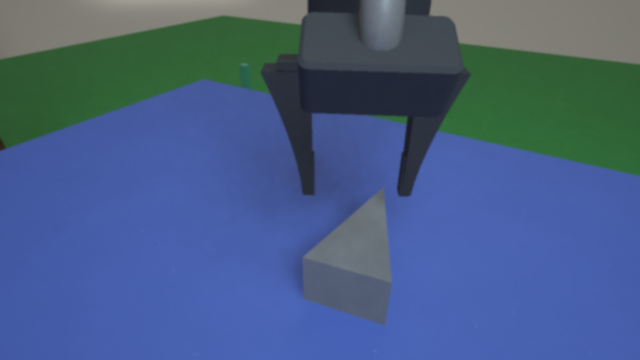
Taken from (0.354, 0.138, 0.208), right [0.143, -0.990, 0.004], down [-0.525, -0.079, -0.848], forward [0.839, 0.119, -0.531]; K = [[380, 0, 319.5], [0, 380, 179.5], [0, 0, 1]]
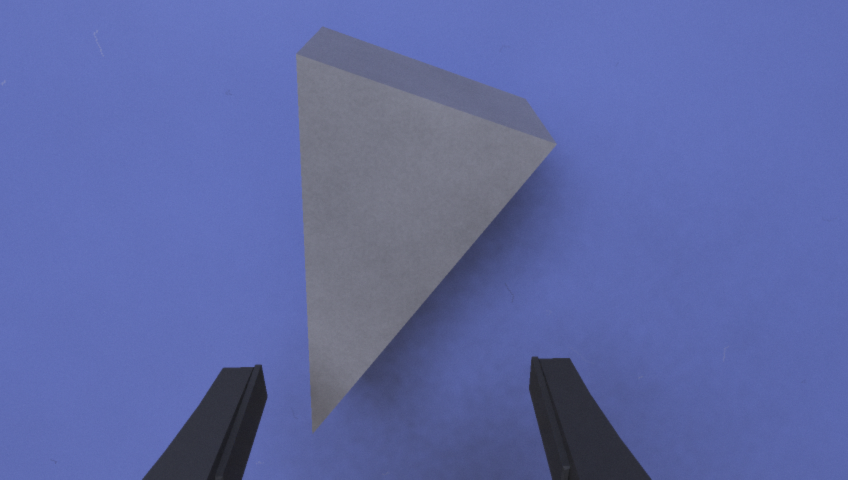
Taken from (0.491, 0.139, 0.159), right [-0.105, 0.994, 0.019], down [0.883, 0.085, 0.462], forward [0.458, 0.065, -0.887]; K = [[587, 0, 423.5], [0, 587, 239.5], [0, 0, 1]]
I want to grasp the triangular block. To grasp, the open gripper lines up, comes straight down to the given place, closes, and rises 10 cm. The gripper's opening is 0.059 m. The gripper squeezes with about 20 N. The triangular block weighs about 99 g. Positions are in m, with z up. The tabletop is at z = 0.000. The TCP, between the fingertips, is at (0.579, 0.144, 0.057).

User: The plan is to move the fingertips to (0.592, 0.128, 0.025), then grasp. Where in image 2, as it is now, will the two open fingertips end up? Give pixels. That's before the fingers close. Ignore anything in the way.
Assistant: (236, 333) and (446, 327)

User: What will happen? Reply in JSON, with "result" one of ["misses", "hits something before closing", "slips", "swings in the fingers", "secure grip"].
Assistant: {"result": "secure grip"}

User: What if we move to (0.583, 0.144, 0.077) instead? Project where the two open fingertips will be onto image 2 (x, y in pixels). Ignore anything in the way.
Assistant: (242, 467) and (543, 458)

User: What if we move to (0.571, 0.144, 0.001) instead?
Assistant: (305, 235) and (501, 230)

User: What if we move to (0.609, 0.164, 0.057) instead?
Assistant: (348, 479) and (585, 472)
